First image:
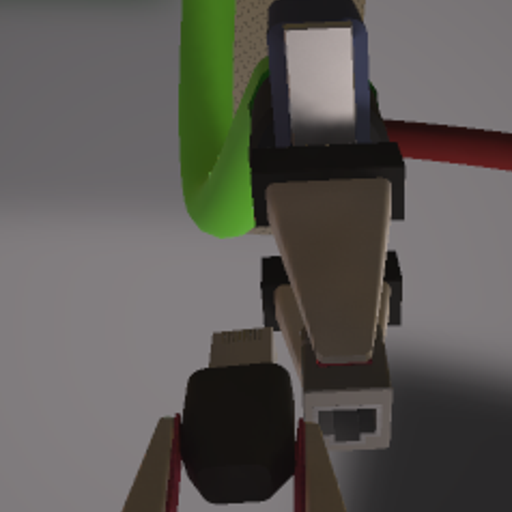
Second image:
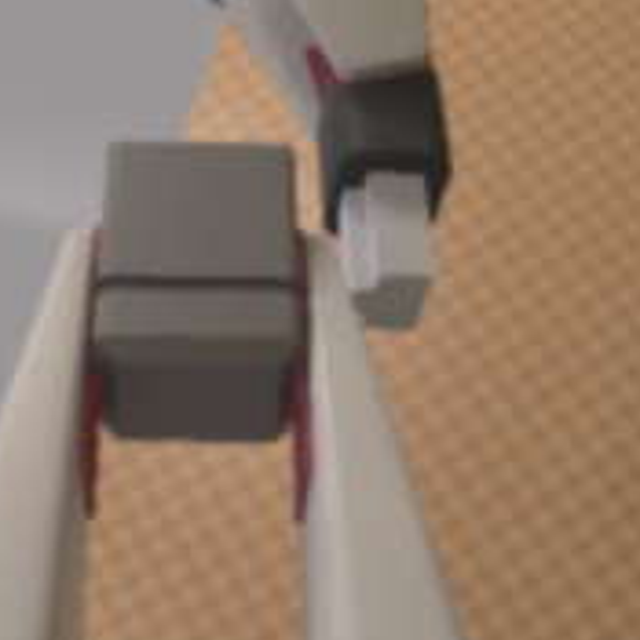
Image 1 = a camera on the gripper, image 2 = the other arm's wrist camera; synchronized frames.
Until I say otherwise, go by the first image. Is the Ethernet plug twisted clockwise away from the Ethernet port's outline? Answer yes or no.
No
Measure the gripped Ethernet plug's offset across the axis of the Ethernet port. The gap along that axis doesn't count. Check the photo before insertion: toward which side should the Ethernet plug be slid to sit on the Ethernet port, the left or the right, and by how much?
The right, 20 mm
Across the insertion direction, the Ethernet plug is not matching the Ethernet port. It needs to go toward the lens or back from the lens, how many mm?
Back from the lens, 22 mm.
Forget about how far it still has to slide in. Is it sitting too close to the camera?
Yes
